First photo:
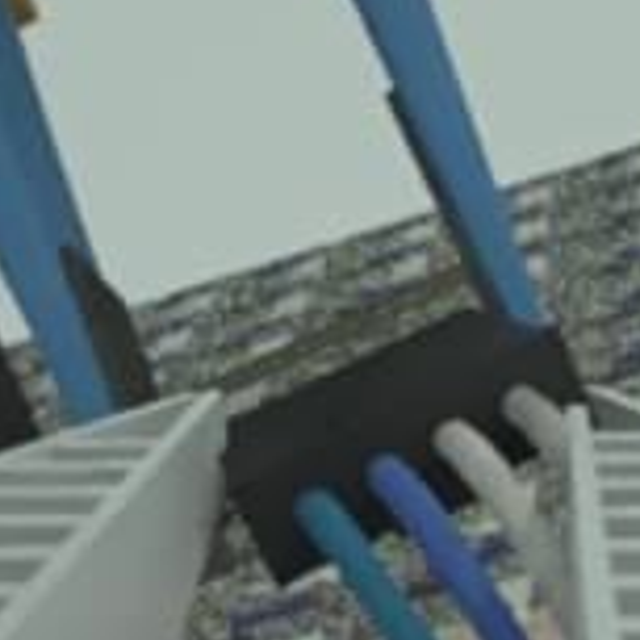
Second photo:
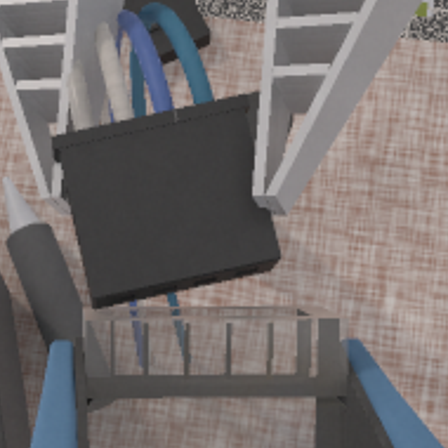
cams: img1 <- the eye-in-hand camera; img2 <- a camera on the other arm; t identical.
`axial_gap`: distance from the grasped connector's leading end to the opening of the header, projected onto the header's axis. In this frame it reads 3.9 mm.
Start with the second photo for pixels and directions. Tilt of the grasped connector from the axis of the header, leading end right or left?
right

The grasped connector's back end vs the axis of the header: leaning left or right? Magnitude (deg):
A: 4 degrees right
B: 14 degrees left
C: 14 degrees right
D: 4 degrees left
B

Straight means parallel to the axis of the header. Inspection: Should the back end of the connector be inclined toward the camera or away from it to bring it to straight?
The back end should be inclined 15° toward the camera.

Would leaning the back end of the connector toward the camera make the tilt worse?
No

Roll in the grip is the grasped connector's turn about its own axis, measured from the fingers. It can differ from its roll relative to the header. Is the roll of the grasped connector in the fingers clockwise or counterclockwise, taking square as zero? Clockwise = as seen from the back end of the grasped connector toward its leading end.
counterclockwise

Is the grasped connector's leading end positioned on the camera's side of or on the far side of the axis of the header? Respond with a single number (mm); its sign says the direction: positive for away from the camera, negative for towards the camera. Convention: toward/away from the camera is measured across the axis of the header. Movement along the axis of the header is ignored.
0

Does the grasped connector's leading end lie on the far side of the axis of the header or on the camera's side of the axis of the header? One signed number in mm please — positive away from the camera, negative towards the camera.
0

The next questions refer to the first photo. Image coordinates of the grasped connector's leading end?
(356, 408)

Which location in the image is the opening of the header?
(328, 425)

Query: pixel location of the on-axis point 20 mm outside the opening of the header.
(298, 424)

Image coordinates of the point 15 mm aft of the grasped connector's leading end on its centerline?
(392, 436)

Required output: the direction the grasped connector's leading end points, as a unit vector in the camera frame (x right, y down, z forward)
[-0.30, -0.15, 0.94]

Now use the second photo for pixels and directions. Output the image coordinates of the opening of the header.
(208, 312)

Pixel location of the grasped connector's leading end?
(185, 285)

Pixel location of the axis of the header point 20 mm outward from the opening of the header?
(210, 171)

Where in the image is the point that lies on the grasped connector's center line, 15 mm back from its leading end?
(161, 186)

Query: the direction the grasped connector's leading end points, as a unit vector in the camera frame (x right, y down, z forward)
[0.21, 0.97, -0.14]

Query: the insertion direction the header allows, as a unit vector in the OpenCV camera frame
[0.01, 0.99, 0.15]

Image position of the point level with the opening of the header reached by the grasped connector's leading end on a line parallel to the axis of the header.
(184, 312)

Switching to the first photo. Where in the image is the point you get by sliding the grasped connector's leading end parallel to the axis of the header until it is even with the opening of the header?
(360, 409)

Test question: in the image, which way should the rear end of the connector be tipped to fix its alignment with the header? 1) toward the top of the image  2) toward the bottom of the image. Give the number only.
1

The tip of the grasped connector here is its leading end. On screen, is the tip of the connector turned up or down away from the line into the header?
up
